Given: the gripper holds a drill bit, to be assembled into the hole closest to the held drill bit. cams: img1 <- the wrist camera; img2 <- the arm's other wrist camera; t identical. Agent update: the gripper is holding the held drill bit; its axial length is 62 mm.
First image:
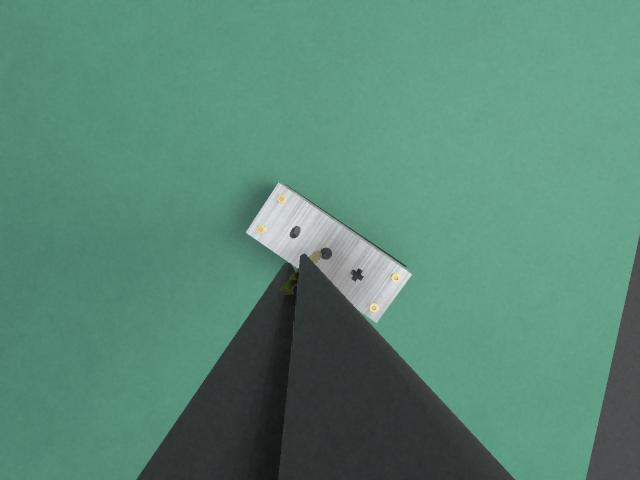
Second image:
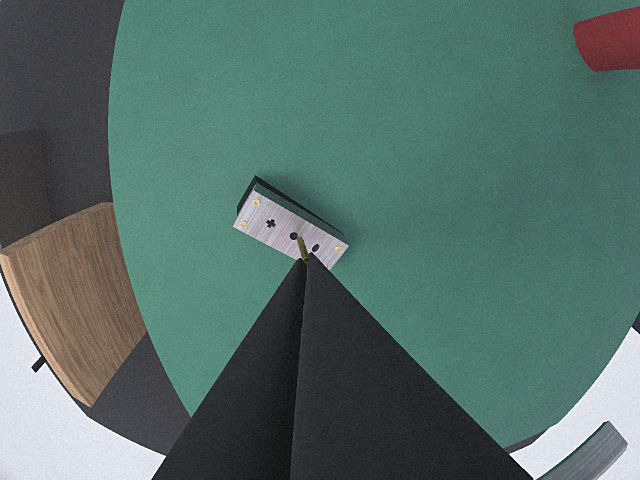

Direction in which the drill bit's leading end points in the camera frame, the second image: [-0.20, -0.42, 0.88]
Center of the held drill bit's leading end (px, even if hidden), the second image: (299, 239)
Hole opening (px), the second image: (293, 236)
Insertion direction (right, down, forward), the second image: [-0.13, -0.46, 0.88]
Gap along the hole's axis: 5 mm
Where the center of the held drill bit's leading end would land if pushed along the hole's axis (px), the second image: (299, 236)
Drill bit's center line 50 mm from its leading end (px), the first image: (294, 281)
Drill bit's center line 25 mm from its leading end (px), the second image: (305, 258)
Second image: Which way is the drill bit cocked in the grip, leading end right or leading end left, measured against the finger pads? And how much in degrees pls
Left, 5°
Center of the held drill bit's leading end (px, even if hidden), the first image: (317, 254)
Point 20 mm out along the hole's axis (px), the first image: (323, 260)
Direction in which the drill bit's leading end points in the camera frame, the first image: [0.15, -0.12, 0.98]
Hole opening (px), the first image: (326, 253)
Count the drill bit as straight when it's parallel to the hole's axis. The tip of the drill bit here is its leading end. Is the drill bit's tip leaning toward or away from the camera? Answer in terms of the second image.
It's leaning away from the camera.
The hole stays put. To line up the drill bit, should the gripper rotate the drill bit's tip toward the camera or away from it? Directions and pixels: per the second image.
Rotate the tip 2° toward the camera.
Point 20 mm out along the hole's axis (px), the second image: (295, 251)
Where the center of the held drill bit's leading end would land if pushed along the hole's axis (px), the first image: (318, 253)
